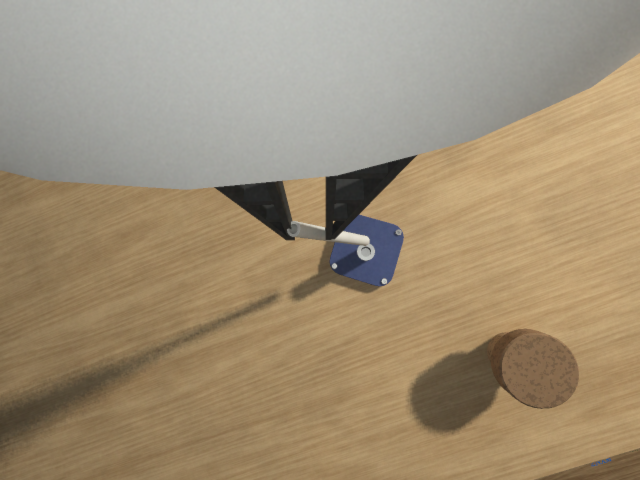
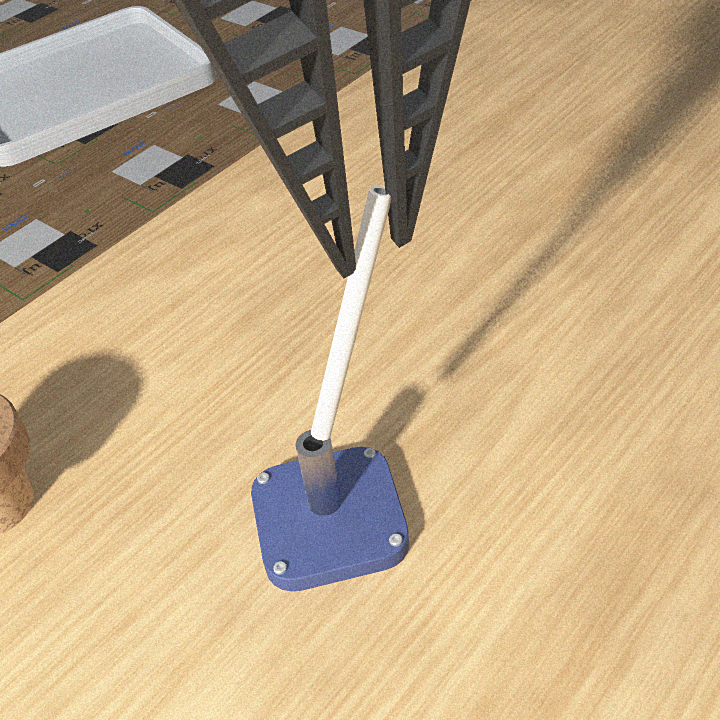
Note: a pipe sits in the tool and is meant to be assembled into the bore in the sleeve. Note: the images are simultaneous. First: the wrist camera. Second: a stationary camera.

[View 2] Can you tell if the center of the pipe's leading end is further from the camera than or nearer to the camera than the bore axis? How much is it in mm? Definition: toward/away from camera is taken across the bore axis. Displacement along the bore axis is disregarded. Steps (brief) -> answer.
Bottom at (320, 433), bore at (313, 443)
Gap along the axis ≈ 10.7 mm
Pushed straight in, it lands at (324, 454)
Its miss has a component of 13.7 px nearer to the camera
Scale that way ≈ 2.31 px/mm
Offset = 13.7 / 2.31 = 5.9 mm
Answer: nearer, 5.9 mm
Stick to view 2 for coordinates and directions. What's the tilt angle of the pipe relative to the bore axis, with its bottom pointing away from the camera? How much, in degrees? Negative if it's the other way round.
-8
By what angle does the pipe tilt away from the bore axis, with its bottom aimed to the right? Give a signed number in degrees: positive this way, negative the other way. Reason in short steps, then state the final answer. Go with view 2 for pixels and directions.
Bottom at (320, 433)
50 mm back along its center line: (353, 302)
If it were straight, that would be at (299, 319)
The difference has a component of 56.8 px to the right
At about 3.47 px/mm, that's 56.8 / 3.47 = 16.4 mm
Its top leans asin(16.4 / 50) = 19° that way, so its bottom points to the left
Answer: -19
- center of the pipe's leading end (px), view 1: (364, 240)
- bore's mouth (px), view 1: (366, 251)
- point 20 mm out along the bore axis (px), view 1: (366, 250)
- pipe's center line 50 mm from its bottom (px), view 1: (331, 235)
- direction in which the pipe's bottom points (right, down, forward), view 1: [0.47, 0.06, 0.88]
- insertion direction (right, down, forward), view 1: [0.13, 0.08, 0.99]
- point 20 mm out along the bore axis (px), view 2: (305, 402)
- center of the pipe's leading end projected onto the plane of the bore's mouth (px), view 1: (364, 242)
